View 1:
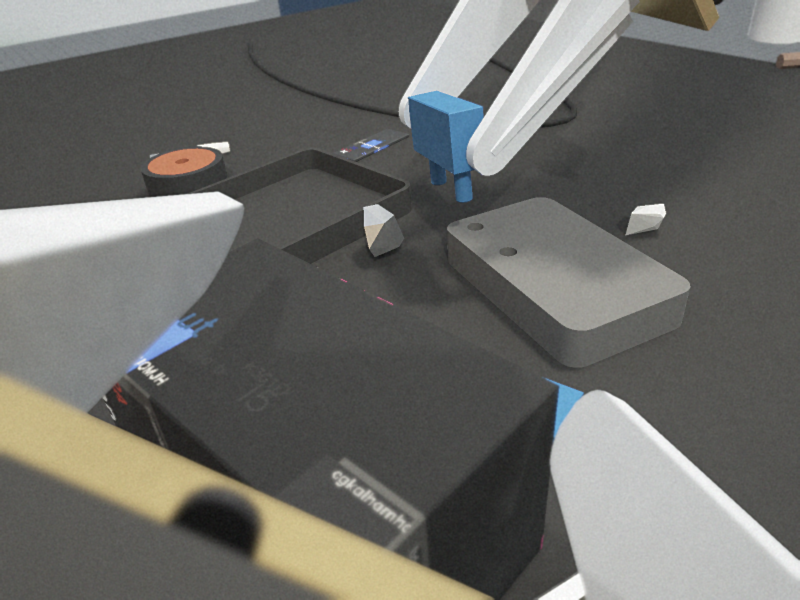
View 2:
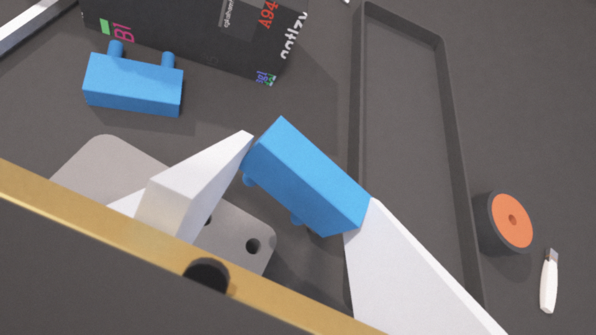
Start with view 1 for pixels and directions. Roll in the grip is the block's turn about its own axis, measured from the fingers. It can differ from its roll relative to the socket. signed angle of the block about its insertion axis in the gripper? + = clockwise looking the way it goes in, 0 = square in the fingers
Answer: +10°
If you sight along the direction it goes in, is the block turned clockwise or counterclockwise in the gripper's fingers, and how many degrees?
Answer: Clockwise, 10 degrees
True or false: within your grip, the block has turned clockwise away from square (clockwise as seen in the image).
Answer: True
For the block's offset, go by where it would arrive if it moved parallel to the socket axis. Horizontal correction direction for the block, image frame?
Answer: right
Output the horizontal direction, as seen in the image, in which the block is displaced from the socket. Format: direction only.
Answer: left
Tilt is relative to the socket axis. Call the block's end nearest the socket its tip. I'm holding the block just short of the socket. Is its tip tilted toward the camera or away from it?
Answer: Toward the camera.
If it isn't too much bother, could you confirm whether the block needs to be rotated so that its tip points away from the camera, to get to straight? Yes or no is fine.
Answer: Yes
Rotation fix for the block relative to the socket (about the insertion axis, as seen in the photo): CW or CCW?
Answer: CCW
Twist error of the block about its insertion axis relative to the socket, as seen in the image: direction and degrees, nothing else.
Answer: clockwise 6°
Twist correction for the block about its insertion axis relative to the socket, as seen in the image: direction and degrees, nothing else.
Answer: counterclockwise 6°
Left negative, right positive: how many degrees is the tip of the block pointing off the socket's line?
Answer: 4°
